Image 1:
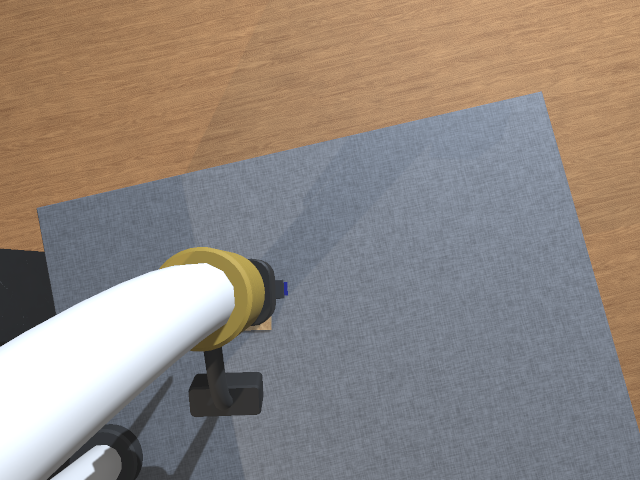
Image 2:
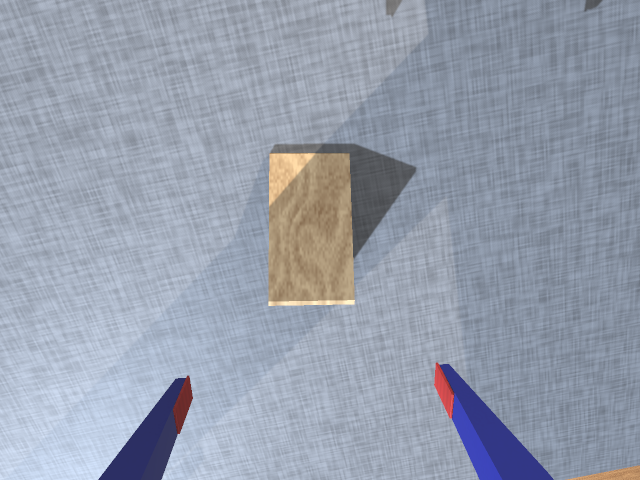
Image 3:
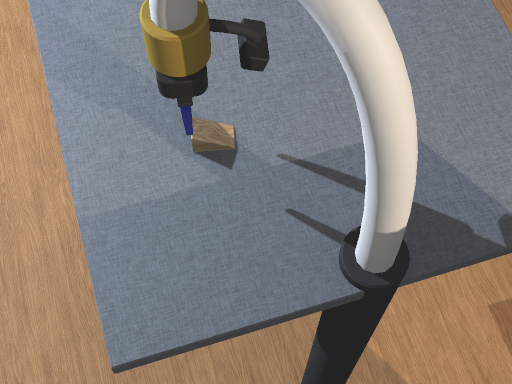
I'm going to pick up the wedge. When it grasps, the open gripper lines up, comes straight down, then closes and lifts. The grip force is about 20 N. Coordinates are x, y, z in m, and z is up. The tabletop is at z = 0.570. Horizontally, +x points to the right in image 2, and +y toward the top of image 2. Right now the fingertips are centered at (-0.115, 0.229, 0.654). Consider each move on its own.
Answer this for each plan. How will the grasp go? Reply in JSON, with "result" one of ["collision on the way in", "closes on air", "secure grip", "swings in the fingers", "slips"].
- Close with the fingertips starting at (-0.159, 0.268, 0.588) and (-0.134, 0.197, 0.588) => {"result": "closes on air"}
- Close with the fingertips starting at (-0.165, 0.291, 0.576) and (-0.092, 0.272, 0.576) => {"result": "slips"}
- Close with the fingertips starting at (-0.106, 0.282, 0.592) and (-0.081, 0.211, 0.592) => {"result": "slips"}
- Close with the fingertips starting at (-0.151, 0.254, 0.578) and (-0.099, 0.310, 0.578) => {"result": "slips"}
